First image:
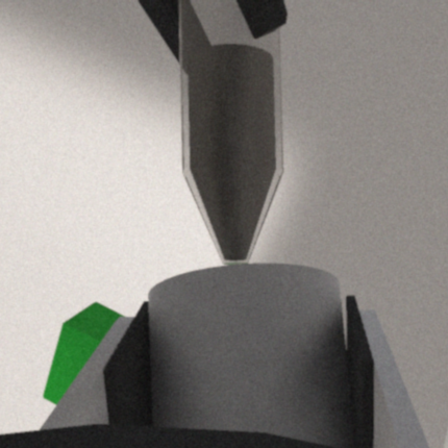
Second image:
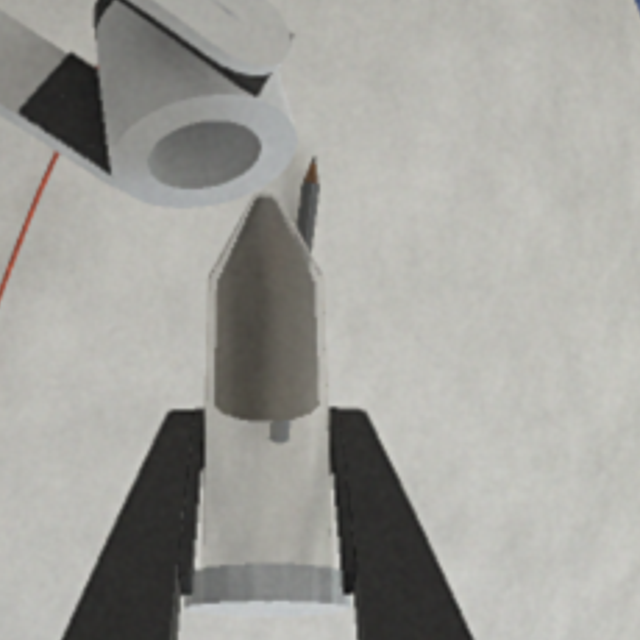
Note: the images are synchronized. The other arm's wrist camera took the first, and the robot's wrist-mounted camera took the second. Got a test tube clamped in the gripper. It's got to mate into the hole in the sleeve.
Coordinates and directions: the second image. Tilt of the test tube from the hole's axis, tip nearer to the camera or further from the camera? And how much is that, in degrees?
further, 5 deg

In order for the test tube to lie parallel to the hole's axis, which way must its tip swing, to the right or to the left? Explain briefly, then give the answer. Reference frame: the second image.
Tip at [265, 199]
50 mm back along its center line: [266, 464]
If it were straight, that would be at [325, 463]
The difference has a component of 57.6 px to the left
At about 6.37 px/mm, that's 57.6 / 6.37 = 9.0 mm
Its tail end leans asin(9.0 / 50) = 10° that way, so its tip points to the right
Final answer: left

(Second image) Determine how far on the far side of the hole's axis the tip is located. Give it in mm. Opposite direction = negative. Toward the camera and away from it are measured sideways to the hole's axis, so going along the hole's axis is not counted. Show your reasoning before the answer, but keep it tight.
The second image: tip at [265, 199], hole at [204, 156]
The first image: tip at [235, 263], hole at [244, 292]
Let g be the gap along the axis, d the offset away from the second image's camera, and s the offset to the right in the second image
s ≈ 8.9 mm
In the second image it looks 9.8 mm out along the axis: 0.81 g + 0.59 d - 0.02 s = 9.8
In the first image it looks 5.7 mm out along the axis: 0.96 g - 0.16 d - 0.21 s = 5.7
Solving: g = 8.7 mm, d = 5.0 mm
Final answer: 5.0
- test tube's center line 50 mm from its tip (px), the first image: [229, 10]
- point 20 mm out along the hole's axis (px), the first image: [237, 188]
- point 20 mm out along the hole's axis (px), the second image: [223, 249]
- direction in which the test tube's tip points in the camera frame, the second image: [0.00, -0.96, 0.27]
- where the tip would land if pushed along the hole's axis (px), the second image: [255, 161]
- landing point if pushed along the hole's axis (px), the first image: [238, 307]
